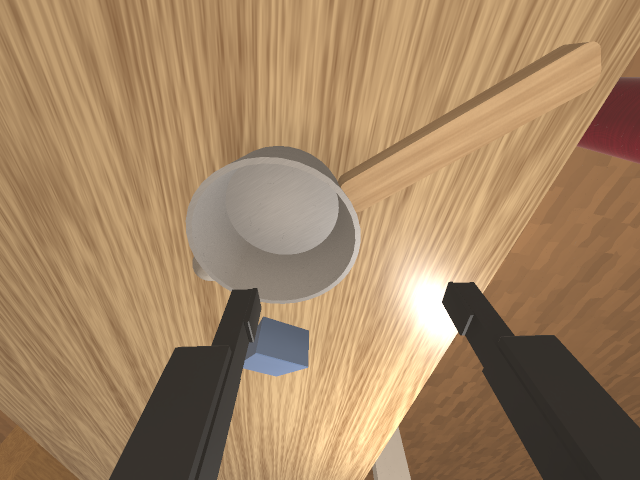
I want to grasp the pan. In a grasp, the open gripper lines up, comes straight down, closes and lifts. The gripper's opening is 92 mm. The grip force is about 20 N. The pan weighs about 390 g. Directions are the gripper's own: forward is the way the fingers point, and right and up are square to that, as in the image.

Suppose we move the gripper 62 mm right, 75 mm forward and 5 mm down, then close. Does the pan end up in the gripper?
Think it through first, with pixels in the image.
Open fingertips: (361, 226) and (483, 223)
Their height above the table: 27 mm
Way in: a finger hits the pan at (359, 239).
Answer: No
